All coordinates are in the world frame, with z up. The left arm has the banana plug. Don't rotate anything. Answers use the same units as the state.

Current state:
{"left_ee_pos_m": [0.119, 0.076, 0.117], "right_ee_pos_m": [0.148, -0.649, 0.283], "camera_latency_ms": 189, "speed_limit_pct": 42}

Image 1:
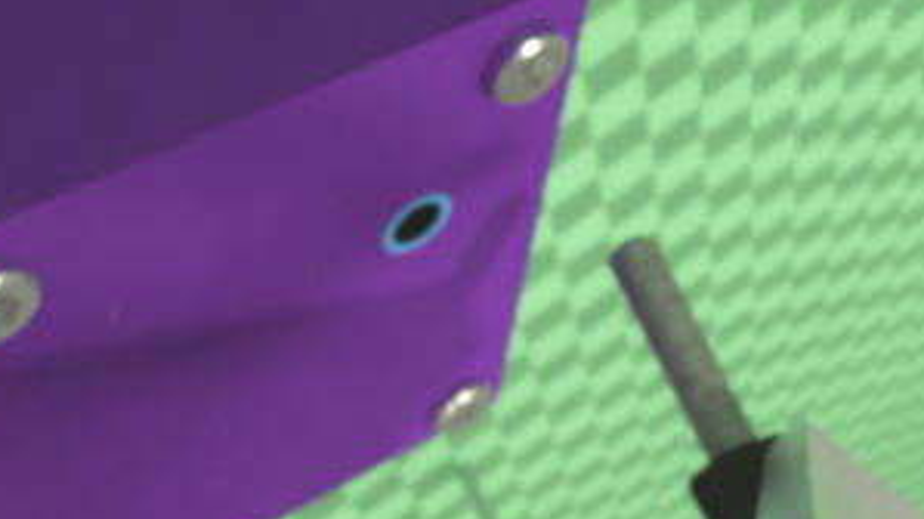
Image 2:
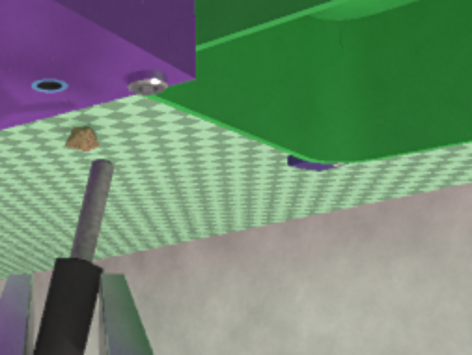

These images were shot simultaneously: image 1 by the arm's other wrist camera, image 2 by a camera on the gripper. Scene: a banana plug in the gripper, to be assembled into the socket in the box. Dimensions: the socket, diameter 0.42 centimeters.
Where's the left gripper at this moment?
[0.119, 0.076, 0.117]
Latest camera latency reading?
189 ms
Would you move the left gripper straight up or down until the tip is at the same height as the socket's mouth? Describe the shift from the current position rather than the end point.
[0.000, 0.000, -0.011]
